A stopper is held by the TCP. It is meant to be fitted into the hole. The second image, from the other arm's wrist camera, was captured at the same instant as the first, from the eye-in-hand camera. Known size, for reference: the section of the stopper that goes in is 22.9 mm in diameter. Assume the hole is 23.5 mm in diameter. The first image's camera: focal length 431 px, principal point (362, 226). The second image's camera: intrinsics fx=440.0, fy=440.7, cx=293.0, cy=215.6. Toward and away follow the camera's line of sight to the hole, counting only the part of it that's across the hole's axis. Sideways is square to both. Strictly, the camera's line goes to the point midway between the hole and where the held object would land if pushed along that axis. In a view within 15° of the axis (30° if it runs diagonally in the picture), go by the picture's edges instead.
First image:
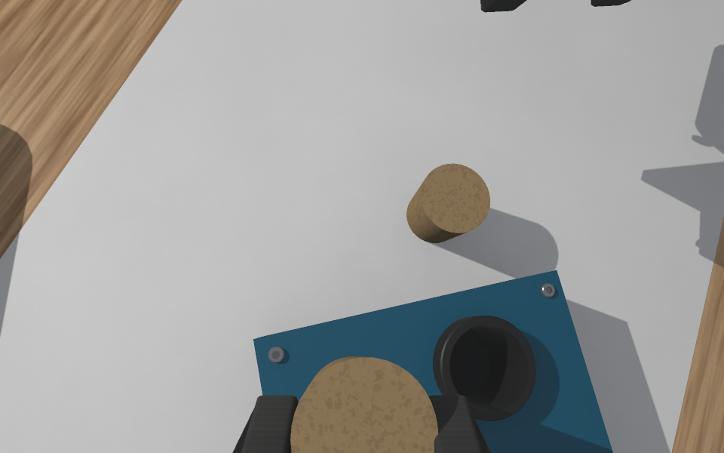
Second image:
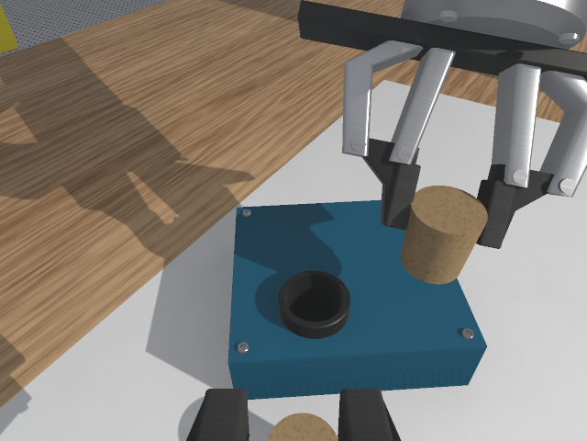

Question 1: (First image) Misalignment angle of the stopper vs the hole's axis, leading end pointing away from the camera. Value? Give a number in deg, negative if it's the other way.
2
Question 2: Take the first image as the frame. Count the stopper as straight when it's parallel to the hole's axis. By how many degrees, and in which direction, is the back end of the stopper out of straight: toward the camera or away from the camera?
2°, toward the camera
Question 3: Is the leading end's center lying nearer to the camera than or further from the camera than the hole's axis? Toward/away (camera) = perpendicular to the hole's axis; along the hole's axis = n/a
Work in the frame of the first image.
nearer
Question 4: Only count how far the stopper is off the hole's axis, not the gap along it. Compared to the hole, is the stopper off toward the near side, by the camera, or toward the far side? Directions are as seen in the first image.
Toward the near side, 35.4 mm.
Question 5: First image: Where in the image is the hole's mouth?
(489, 367)
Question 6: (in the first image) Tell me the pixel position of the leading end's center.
(353, 407)
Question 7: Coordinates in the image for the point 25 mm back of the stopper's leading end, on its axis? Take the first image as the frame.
(365, 434)
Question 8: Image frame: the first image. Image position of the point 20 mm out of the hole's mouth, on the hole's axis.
(525, 374)
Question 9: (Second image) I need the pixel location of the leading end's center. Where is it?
(430, 260)
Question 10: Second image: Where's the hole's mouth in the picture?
(314, 296)
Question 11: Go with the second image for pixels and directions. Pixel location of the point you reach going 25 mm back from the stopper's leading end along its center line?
(448, 209)
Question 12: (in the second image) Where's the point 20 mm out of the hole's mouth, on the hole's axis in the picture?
(315, 262)
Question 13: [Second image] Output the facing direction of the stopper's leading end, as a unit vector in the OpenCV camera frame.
[-0.03, 0.74, 0.67]
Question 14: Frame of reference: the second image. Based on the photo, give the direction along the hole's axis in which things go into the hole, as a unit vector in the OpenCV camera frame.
[0.01, 0.75, 0.66]
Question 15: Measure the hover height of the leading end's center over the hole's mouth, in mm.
20.9 mm
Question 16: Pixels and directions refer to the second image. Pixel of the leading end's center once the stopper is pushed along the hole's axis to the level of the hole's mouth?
(420, 297)
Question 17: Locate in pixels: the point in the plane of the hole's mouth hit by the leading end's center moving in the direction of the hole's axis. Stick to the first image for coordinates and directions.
(343, 392)
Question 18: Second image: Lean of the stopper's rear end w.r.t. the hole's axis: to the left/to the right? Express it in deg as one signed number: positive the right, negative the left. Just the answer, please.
2
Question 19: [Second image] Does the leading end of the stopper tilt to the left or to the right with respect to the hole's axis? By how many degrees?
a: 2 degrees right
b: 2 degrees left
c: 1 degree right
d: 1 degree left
b
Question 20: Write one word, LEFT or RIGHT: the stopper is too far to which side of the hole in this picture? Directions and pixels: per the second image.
RIGHT
